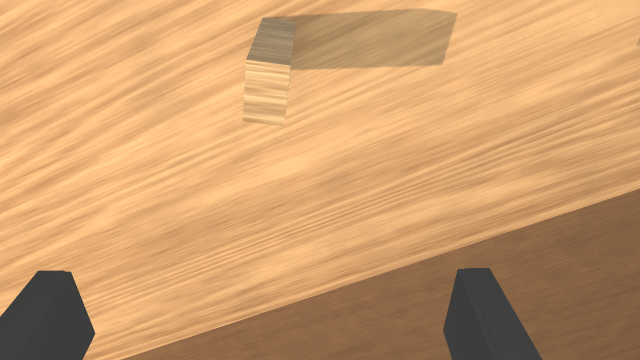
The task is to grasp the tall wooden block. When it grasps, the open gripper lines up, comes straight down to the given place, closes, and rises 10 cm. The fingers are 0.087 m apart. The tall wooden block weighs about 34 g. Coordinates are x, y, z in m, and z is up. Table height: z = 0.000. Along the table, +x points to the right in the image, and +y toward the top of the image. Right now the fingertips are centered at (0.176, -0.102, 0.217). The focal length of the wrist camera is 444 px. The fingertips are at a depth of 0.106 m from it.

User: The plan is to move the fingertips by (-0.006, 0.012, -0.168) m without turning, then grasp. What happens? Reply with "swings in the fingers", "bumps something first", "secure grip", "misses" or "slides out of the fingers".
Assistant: secure grip
